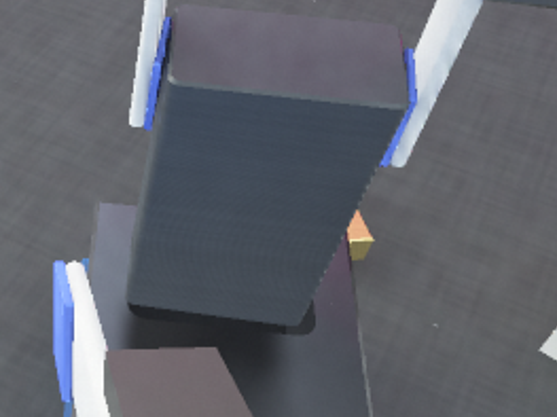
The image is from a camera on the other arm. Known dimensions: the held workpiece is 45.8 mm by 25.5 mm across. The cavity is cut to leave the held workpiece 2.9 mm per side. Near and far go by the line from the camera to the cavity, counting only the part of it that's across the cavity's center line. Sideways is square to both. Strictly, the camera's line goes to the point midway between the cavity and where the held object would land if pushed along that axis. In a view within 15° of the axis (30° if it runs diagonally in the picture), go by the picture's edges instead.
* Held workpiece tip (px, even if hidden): (212, 278)
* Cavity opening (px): (220, 283)
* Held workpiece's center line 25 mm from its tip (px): (232, 217)
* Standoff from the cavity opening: 11.0 mm
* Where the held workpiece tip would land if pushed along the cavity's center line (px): (205, 303)
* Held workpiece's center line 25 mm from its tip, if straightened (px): (231, 213)
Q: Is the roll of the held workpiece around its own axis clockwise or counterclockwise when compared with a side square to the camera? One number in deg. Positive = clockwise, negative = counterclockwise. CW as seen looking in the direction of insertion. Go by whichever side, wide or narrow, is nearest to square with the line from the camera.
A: -12
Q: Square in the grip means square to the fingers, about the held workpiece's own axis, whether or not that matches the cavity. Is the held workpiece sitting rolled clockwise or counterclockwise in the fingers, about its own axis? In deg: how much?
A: Counterclockwise, 4°
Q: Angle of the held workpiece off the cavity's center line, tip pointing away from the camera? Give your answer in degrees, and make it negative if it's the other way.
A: 3
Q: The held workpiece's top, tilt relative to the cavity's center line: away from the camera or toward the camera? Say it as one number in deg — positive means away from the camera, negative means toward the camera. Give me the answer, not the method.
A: -3
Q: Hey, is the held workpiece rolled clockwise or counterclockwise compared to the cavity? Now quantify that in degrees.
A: Clockwise, 2°
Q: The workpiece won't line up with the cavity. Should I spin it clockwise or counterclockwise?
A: Spin it 2° counterclockwise.
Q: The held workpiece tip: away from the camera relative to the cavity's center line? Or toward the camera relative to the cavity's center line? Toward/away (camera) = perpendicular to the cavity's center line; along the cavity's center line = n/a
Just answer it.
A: Toward
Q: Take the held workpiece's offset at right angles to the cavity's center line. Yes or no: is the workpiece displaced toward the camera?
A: Yes
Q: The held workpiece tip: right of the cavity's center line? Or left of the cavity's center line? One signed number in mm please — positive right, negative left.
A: -2.3
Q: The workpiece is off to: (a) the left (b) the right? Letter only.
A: a
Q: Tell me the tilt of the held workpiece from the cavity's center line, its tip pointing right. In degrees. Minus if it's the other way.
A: -1
